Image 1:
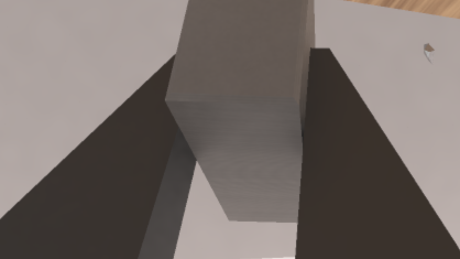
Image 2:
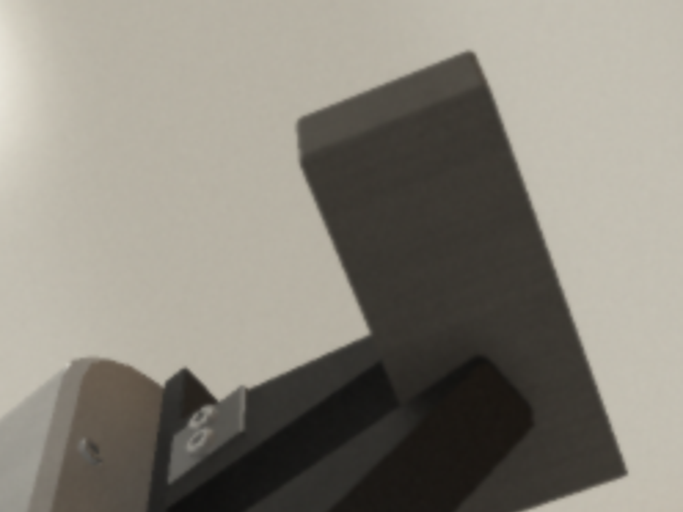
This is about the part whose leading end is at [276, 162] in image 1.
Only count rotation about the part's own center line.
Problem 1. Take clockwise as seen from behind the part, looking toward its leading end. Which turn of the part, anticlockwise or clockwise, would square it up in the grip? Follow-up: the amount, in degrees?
2° anticlockwise

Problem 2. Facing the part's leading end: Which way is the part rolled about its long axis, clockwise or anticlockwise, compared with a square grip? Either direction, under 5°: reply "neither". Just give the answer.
neither

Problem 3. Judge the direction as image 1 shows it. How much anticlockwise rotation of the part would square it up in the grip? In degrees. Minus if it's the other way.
2
